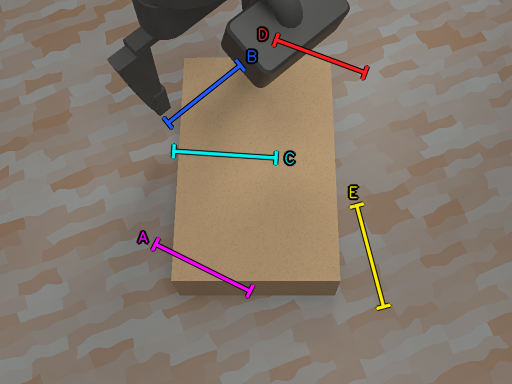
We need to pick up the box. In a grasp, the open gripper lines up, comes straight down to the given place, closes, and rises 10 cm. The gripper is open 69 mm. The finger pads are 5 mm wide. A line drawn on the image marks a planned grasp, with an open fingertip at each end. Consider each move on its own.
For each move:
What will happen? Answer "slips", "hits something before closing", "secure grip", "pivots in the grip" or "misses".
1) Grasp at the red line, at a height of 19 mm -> misses
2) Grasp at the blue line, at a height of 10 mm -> slips
